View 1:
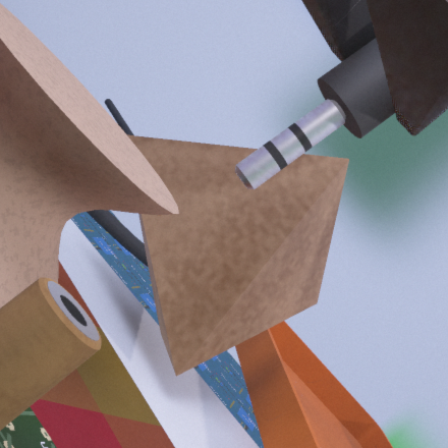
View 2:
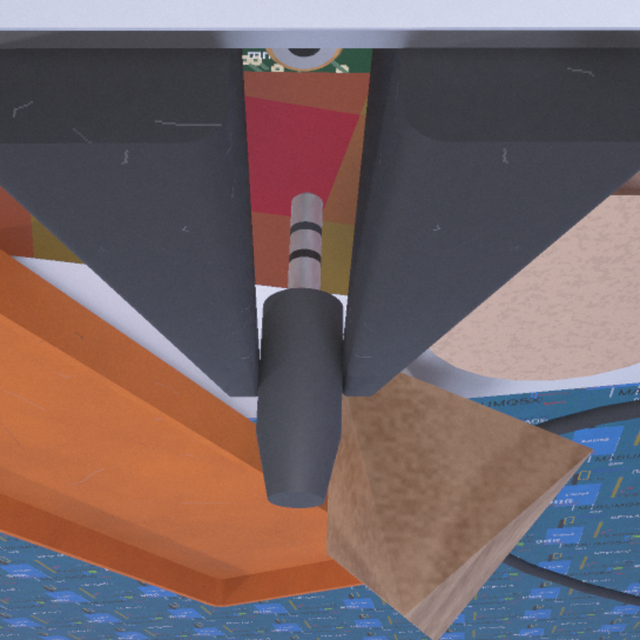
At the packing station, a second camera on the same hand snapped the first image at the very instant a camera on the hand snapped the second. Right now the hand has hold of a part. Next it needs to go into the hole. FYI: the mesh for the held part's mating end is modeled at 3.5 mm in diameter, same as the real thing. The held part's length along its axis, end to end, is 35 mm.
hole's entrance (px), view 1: (73, 310)
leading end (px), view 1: (241, 180)
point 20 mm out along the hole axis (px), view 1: (225, 189)
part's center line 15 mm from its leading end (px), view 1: (346, 103)
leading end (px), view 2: (307, 199)
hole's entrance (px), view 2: (304, 43)
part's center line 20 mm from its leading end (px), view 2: (301, 359)
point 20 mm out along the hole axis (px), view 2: (307, 180)
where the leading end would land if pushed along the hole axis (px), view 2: (304, 47)
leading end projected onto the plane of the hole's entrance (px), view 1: (75, 311)
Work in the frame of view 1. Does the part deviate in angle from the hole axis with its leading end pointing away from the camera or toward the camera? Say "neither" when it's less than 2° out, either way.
neither
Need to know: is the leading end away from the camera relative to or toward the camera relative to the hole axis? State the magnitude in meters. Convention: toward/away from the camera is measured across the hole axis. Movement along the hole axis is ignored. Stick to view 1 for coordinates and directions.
0.0006 m away
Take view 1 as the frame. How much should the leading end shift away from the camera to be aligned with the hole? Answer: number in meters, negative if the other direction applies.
-0.0006
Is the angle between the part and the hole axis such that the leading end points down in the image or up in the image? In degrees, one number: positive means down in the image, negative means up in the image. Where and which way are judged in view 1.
-3
